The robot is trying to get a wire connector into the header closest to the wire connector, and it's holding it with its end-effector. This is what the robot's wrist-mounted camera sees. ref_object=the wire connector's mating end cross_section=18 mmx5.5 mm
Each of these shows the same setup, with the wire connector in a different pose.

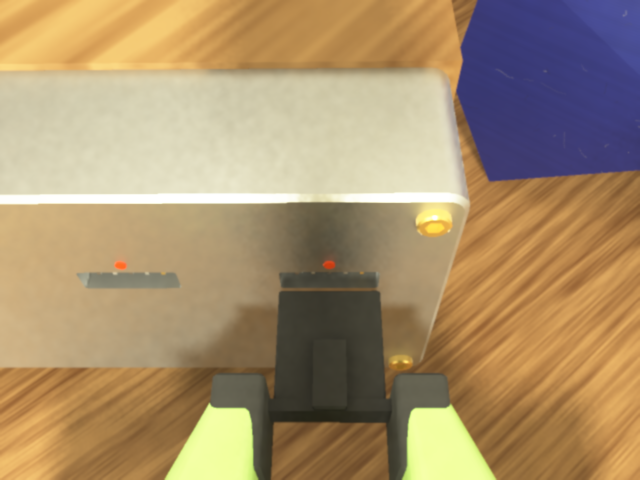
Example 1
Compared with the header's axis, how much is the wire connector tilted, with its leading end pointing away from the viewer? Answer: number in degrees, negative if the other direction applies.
0.0

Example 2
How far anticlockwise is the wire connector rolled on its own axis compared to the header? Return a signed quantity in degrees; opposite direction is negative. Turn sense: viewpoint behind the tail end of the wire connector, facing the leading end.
0.0

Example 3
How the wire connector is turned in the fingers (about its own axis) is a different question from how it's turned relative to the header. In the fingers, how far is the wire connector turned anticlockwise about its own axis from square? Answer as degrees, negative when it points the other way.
0.0

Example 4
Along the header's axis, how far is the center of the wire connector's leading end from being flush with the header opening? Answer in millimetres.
3.6 mm

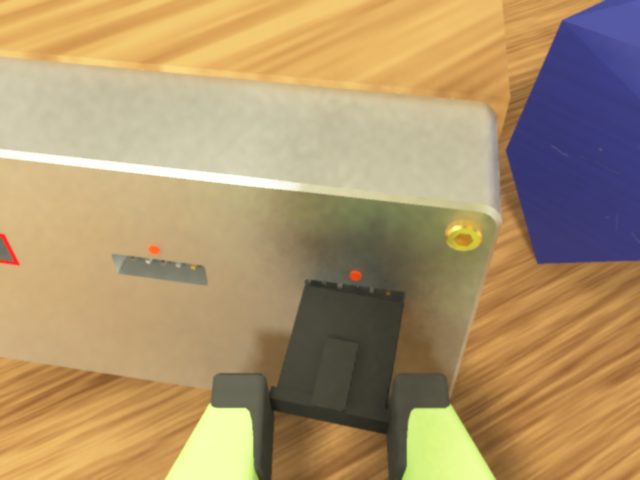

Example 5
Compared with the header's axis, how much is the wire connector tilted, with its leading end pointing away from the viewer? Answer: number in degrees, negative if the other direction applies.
-10.0

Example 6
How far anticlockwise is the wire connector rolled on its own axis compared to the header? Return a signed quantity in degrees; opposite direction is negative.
0.0

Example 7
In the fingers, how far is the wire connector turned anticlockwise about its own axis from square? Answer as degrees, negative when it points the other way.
1.0

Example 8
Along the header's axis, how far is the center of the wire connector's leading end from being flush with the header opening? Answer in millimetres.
1.0 mm

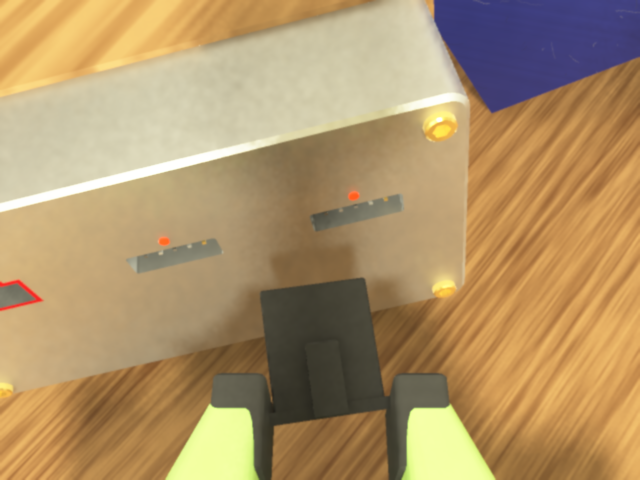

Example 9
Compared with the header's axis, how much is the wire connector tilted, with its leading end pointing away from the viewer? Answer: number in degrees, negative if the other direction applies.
-19.3

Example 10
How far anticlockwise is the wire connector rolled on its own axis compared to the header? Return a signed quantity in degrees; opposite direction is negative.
-9.4

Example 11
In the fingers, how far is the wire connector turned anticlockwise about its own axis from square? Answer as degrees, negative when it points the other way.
-2.9

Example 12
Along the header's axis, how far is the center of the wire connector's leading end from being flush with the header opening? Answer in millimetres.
17.1 mm

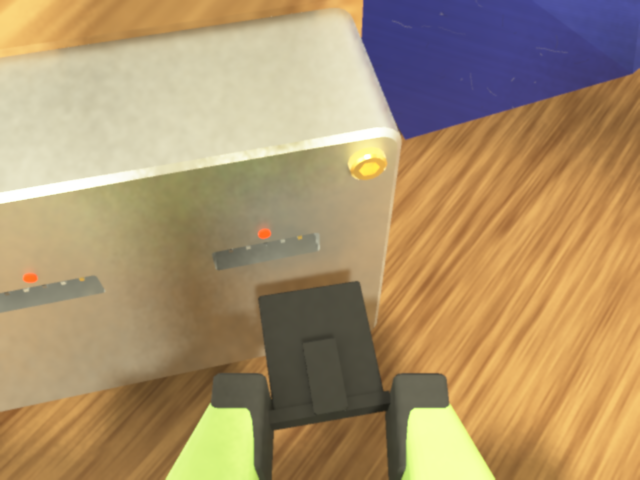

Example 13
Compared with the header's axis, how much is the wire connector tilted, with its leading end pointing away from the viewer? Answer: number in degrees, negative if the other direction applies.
-6.5

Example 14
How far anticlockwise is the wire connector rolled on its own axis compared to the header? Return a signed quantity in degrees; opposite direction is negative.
0.0

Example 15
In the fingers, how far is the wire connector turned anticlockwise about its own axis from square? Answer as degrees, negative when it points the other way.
-1.3

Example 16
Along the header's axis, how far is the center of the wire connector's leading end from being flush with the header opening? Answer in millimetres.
5.0 mm

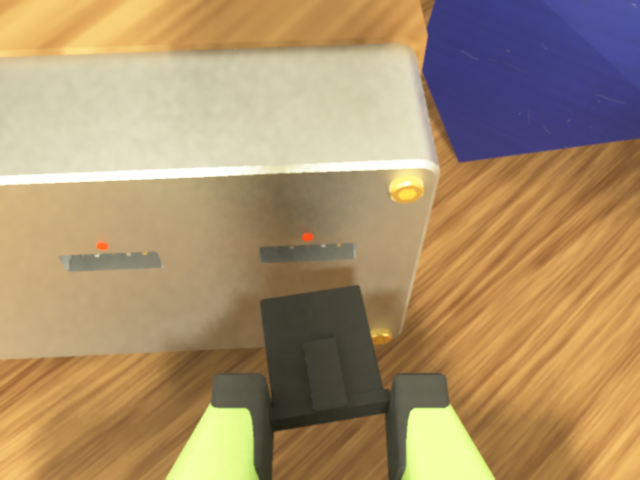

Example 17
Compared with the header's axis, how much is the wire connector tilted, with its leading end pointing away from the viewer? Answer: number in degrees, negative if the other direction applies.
0.1

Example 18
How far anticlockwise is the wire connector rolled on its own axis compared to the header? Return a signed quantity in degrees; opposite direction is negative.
0.6

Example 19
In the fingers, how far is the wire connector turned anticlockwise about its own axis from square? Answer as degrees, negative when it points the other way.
0.0

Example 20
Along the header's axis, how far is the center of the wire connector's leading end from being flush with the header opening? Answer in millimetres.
9.7 mm

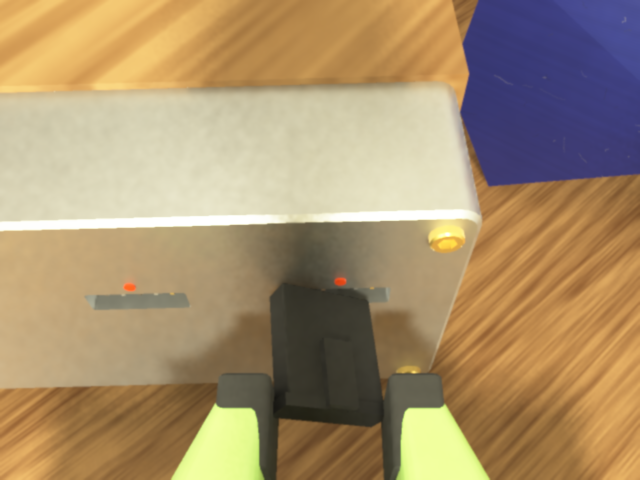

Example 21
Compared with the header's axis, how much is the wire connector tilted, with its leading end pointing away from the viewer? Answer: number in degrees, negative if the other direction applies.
0.3

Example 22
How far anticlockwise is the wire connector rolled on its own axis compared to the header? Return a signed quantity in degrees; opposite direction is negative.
-30.5

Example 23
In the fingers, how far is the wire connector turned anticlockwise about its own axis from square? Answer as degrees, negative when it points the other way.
-30.4

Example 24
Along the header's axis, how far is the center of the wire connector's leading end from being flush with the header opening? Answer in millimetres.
0.9 mm

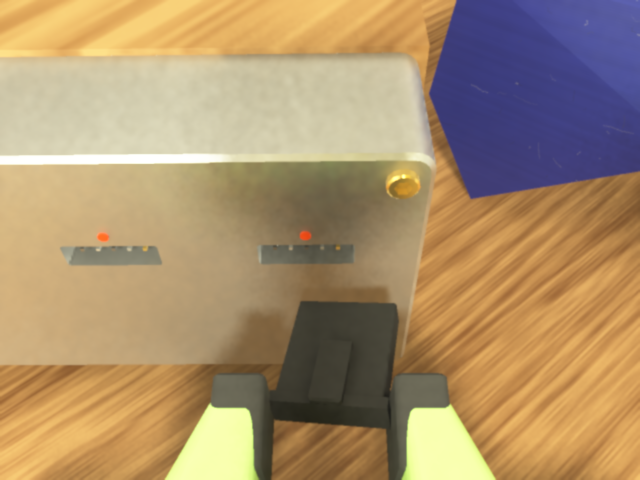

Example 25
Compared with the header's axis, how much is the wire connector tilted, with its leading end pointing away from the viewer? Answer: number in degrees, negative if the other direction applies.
5.7

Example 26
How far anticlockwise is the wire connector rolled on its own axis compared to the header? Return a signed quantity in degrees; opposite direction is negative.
10.1

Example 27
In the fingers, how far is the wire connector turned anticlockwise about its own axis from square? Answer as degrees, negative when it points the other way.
9.6

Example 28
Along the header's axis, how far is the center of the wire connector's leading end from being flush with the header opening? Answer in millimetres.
9.4 mm

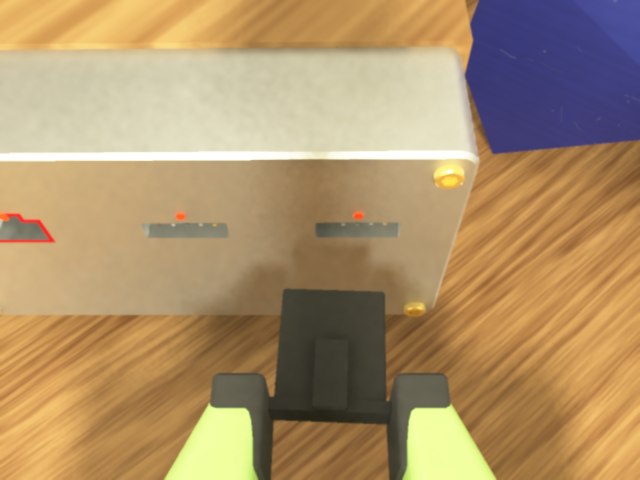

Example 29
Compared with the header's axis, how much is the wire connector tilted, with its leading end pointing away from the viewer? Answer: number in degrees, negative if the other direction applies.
0.2

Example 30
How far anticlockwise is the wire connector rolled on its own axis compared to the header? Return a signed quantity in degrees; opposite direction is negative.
0.0

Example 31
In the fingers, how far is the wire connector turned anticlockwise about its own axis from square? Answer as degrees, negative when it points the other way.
0.0

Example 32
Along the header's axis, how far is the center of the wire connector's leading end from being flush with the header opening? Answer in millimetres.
21.8 mm
